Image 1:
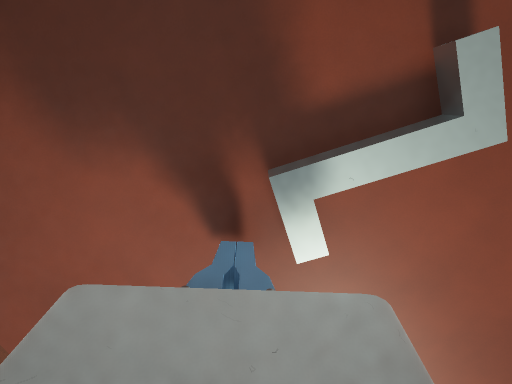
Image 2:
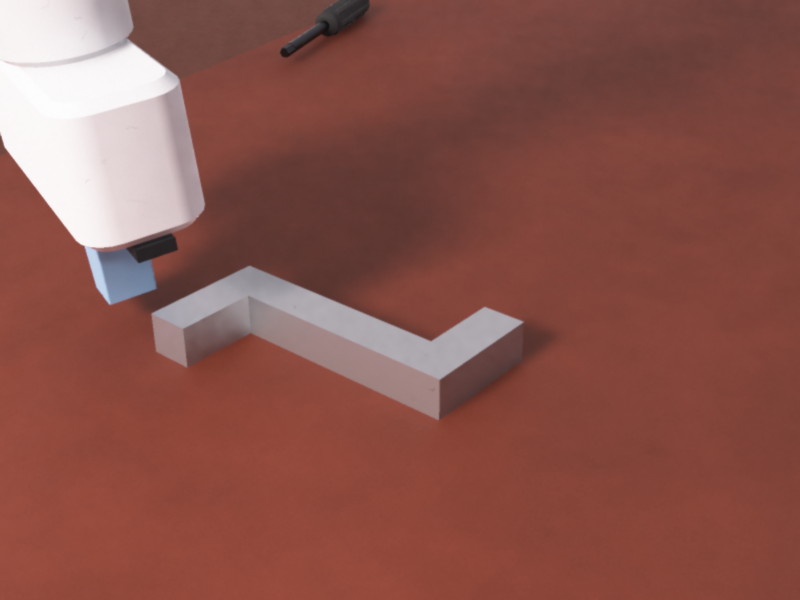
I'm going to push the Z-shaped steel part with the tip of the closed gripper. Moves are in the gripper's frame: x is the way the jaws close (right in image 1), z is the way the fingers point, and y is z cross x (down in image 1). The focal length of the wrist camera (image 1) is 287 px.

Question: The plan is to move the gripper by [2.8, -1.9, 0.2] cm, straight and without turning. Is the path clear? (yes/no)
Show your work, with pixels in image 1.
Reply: Path of the gripper's tip: [236, 256] to [287, 228]
Height above the table: 1.3 cm to 1.3 cm
After 2.1 cm, a finger hits the Z-shaped steel part at [285, 228].
Answer: no

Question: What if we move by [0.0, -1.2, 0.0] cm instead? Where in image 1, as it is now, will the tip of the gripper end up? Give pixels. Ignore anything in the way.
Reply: [237, 239]

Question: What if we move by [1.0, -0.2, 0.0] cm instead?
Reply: [253, 254]
